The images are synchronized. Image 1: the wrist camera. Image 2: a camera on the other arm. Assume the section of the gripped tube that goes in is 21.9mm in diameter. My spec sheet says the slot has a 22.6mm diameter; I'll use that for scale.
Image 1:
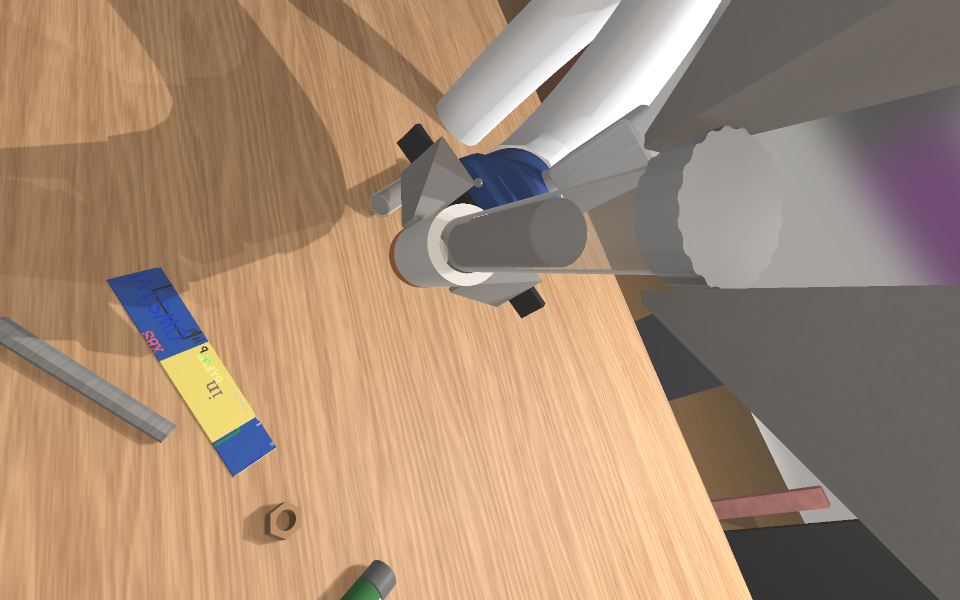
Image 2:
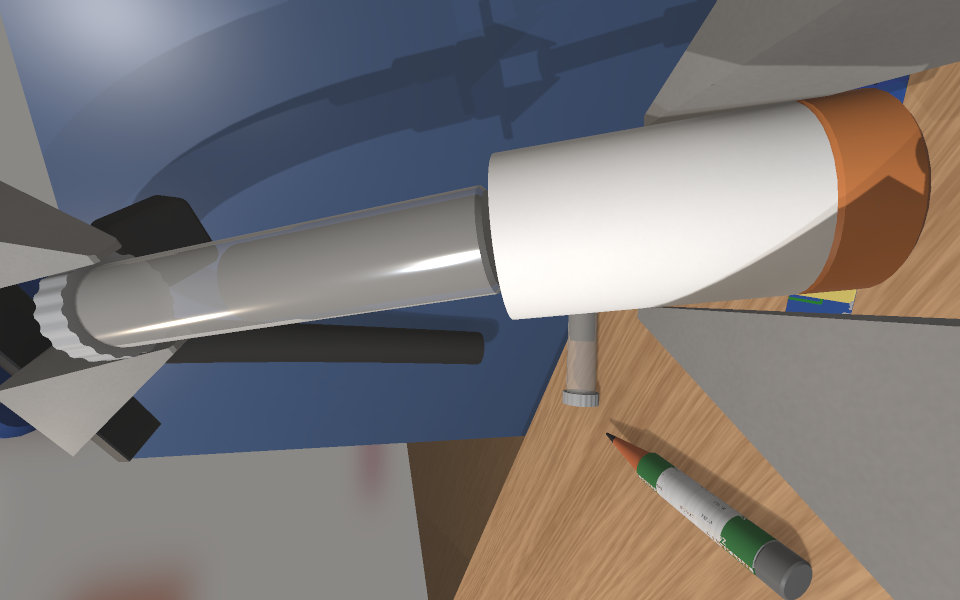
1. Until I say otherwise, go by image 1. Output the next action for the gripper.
Tilt the gripped tube's rear end 3 deg up in the image, pivoting on its tip. Then guide it straight in.
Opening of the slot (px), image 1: (466, 244)
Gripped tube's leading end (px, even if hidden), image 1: (468, 244)
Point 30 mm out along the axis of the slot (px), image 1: (503, 235)
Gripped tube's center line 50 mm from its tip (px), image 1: (540, 235)
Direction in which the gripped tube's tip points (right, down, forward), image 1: [-0.44, -0.07, 0.90]
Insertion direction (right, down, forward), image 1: [-0.44, -0.02, 0.90]
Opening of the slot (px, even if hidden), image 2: (505, 238)
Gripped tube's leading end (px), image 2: (494, 239)
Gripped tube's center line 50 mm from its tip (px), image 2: (284, 276)
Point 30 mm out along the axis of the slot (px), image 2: (368, 256)
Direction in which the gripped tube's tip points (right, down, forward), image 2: [0.96, -0.14, -0.24]
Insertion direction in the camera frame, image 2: [0.97, -0.10, -0.22]
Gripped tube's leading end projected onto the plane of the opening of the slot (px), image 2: (505, 237)
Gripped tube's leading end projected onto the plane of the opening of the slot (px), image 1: (466, 244)
